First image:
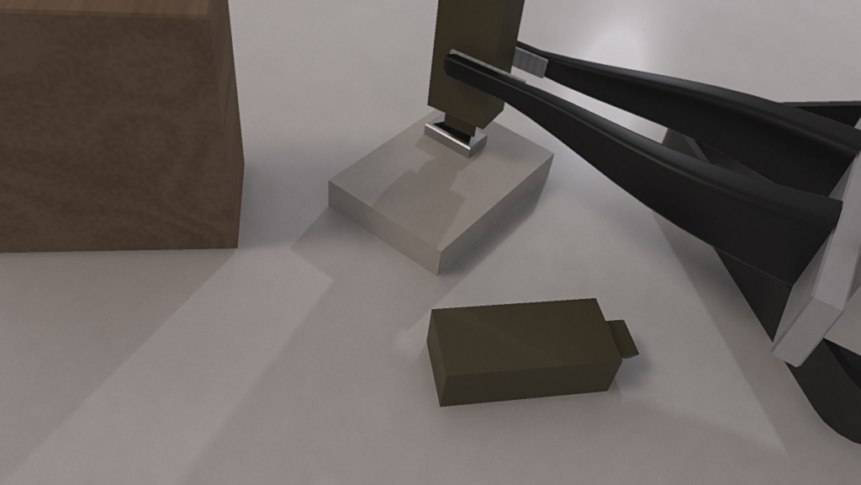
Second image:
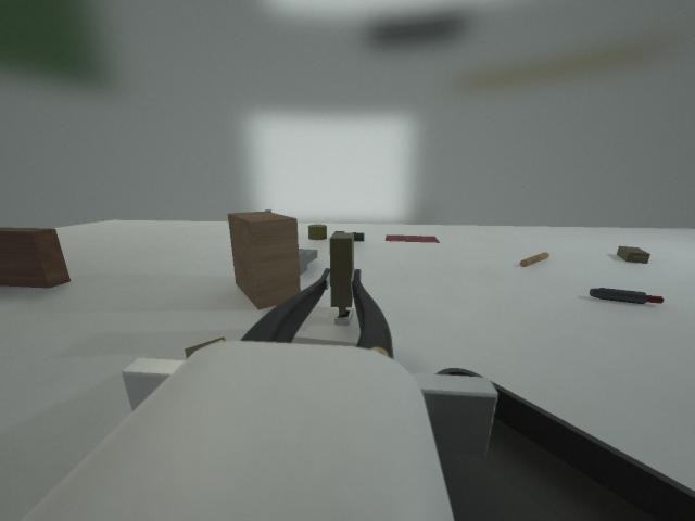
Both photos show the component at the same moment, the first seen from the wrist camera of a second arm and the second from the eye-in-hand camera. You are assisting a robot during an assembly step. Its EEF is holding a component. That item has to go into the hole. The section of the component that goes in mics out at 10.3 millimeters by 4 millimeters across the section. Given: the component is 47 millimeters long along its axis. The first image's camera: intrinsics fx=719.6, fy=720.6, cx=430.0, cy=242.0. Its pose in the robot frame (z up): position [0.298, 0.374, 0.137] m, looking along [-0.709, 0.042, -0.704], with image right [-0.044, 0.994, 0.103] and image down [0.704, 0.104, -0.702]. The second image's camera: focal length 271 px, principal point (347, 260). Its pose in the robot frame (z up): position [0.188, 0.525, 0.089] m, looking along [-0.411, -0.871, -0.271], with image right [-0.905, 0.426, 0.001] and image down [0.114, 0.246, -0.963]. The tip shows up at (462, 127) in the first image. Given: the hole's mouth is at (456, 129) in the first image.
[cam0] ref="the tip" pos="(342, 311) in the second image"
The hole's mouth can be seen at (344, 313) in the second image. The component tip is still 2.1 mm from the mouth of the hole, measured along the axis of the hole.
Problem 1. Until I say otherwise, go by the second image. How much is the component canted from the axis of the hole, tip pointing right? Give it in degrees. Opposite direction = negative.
0

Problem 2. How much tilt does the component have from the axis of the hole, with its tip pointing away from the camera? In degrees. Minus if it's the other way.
-1

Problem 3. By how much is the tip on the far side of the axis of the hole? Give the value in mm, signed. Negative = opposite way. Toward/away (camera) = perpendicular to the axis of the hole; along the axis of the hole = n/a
-2.1

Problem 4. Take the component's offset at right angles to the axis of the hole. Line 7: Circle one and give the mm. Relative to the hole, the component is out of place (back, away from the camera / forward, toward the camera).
Forward, toward the camera, 2.1 mm
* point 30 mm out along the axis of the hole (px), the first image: (471, 36)
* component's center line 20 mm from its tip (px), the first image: (471, 67)
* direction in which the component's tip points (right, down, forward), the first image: [-0.09, 0.71, 0.70]
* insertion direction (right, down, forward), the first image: [-0.10, 0.70, 0.70]
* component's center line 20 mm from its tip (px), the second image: (342, 280)
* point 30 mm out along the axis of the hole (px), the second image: (344, 266)
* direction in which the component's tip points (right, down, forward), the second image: [0.00, 0.97, 0.26]
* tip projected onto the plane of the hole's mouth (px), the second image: (342, 314)
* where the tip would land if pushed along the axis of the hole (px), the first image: (461, 133)
